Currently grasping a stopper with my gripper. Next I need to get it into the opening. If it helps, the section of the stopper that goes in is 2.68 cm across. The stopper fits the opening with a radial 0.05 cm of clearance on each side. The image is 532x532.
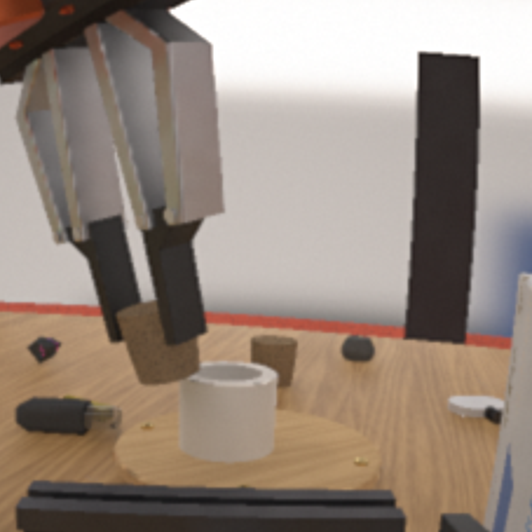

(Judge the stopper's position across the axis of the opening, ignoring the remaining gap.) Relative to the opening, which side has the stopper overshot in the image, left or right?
Left

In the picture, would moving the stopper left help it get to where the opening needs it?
No

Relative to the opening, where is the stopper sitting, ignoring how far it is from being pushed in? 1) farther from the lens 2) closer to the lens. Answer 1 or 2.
2

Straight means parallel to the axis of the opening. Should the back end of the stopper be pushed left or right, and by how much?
Right, 12.9°
